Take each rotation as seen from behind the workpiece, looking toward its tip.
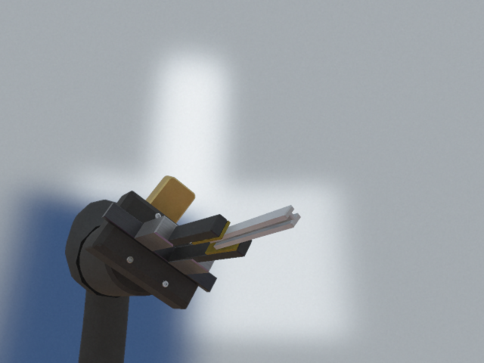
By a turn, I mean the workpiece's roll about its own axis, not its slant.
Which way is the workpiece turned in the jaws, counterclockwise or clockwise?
counterclockwise
